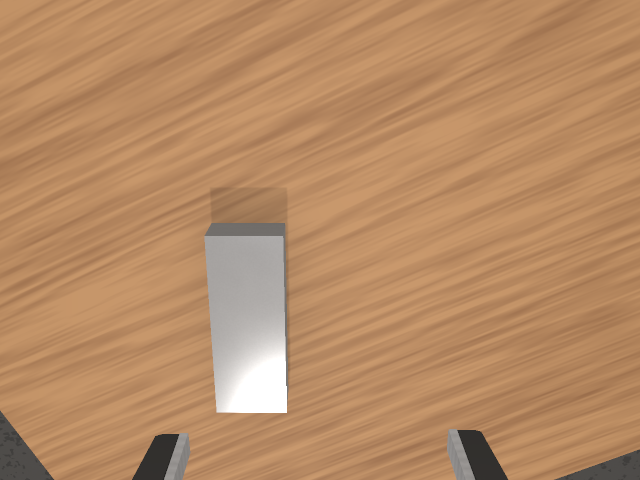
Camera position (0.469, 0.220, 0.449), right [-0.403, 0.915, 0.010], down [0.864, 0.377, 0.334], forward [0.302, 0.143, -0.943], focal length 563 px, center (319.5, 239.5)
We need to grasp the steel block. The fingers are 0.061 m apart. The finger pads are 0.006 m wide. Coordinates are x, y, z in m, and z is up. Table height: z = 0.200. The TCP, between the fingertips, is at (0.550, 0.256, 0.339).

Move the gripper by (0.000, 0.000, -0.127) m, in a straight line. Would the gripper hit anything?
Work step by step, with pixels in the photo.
Path of the gripper's tip: (318, 440) to (316, 251)
Height above the table: 0.139 m to 0.012 m
After 0.121 m, a finger hits the steel block at (243, 262).
Answer: Yes.
